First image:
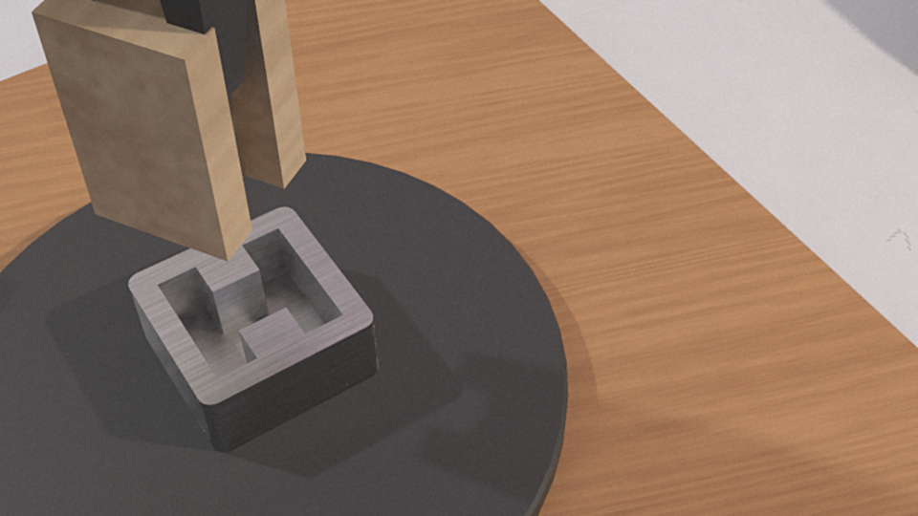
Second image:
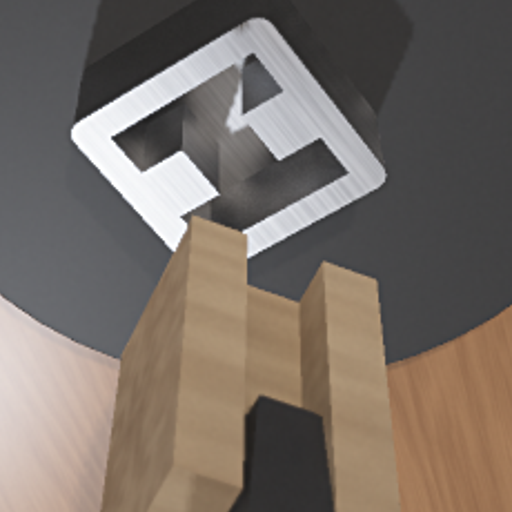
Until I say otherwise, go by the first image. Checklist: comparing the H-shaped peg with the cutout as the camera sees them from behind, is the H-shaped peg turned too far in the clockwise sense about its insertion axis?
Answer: No
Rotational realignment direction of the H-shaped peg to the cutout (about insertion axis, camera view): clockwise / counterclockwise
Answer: clockwise
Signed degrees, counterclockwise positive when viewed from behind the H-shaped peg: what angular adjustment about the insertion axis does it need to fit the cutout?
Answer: -32.5
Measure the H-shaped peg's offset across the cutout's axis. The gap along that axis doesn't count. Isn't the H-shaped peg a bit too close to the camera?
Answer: Yes
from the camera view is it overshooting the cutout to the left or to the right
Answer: to the left
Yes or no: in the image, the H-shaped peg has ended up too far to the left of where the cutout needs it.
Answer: Yes
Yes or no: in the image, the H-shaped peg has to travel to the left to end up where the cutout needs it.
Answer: No
